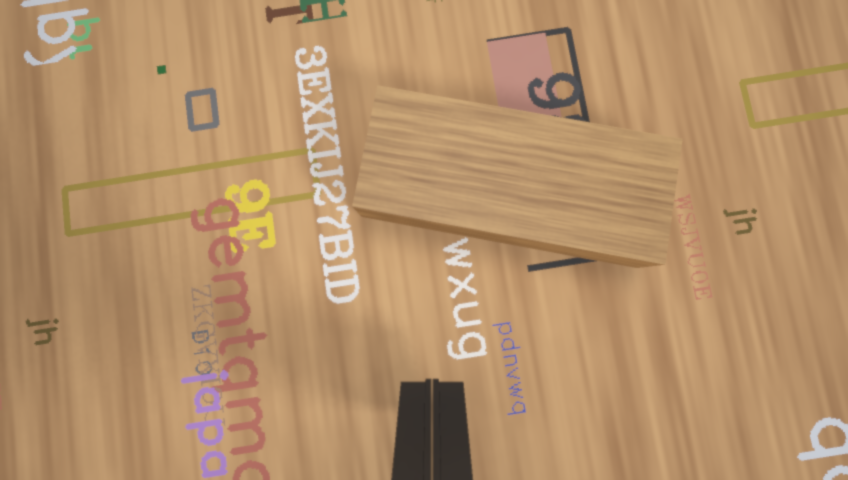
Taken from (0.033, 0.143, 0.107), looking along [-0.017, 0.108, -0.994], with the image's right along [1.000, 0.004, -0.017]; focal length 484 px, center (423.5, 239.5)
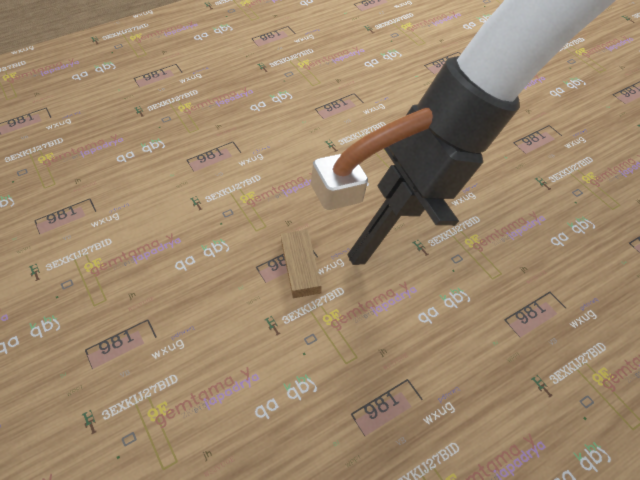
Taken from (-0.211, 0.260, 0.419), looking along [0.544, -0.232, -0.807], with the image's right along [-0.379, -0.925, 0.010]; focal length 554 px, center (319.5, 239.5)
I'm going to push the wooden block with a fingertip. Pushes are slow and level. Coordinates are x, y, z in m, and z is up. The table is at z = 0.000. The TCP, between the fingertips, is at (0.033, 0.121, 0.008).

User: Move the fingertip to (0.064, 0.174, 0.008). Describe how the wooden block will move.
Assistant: It slides, and turns counterclockwise by about 35° (seen from above).

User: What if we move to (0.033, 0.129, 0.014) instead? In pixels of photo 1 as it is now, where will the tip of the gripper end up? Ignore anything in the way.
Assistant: (432, 371)

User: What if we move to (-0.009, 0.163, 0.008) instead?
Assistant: (230, 196)

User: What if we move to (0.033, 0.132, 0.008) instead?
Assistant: (432, 348)
